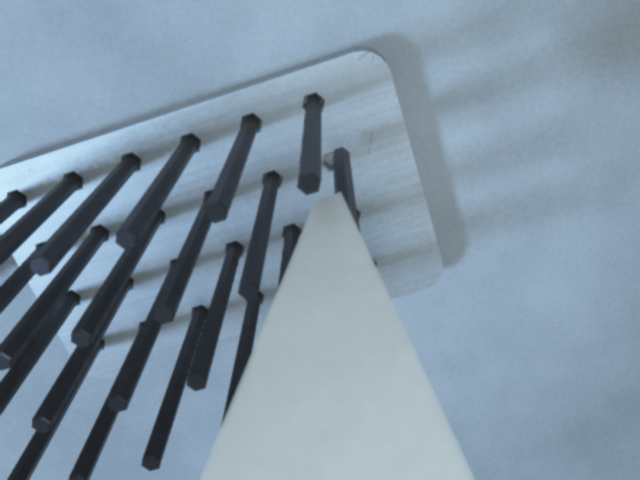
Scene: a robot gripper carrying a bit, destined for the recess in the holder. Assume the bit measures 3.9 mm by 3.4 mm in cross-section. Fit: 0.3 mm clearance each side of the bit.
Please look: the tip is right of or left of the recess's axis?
Right
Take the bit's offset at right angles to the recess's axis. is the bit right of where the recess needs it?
yes
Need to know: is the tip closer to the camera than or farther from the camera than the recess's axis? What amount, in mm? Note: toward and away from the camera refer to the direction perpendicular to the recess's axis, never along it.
3.7 mm closer
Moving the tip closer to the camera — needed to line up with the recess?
No
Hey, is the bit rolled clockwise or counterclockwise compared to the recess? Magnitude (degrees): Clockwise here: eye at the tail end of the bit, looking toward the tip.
1 deg counterclockwise
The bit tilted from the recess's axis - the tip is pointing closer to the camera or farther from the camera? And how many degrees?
0 deg
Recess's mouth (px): [332, 161]
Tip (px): [340, 154]
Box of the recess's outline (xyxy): [323, 153, 341, 170]
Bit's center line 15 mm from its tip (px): [342, 175]
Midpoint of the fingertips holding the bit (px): [347, 238]
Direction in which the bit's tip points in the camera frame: [0.00, -0.42, 0.91]
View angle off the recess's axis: 17 deg
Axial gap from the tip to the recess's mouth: 6.8 mm
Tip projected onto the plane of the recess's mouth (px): [340, 146]
